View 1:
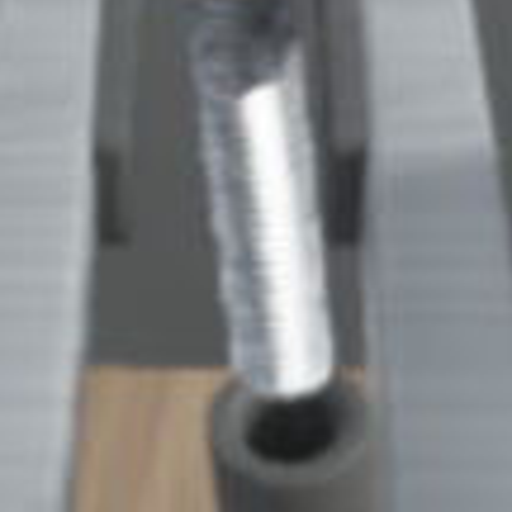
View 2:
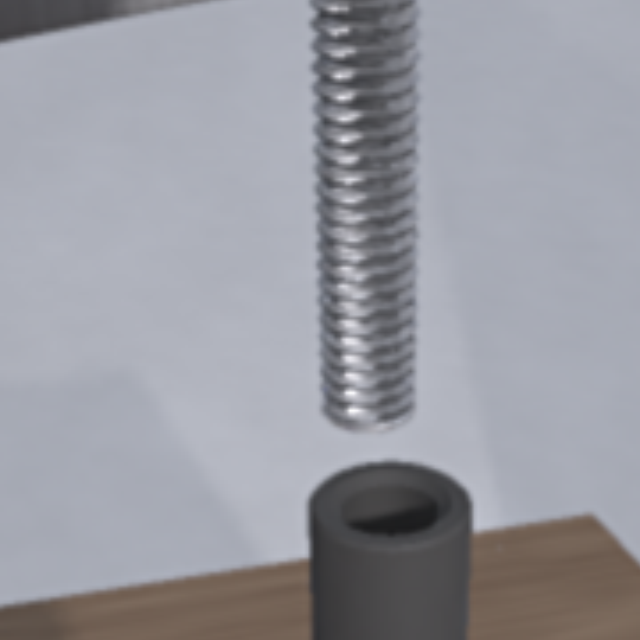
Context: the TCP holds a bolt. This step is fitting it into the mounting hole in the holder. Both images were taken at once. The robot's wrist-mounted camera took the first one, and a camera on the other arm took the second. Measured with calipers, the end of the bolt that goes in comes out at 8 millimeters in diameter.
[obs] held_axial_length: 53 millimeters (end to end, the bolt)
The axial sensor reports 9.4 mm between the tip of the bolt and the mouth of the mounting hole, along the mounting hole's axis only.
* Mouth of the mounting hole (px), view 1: [288, 417]
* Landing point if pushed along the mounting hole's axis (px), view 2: [369, 508]
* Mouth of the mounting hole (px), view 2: [390, 501]
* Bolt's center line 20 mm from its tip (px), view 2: [366, 171]
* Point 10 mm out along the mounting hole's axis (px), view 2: [390, 397]
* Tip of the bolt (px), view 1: [282, 364]
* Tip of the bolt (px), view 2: [368, 411]
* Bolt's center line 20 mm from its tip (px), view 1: [262, 191]
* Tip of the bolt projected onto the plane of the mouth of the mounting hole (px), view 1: [290, 437]
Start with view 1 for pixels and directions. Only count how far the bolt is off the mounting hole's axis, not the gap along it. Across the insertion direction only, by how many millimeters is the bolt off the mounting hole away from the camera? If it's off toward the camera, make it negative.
-2.1 mm
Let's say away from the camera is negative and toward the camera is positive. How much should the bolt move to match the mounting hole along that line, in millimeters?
-2.1 mm
